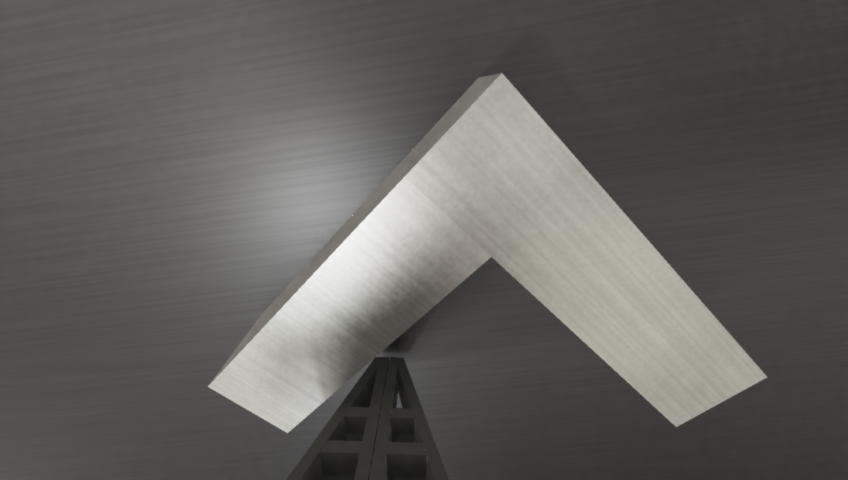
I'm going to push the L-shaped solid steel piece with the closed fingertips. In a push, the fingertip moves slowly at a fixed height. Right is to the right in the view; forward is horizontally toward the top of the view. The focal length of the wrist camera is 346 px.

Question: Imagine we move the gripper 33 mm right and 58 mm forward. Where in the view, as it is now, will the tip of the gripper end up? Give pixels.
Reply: (524, 178)

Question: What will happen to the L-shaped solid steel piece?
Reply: It slides along with almost no turn.

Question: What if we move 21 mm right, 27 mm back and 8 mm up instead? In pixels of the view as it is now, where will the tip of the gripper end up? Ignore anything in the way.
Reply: (460, 455)
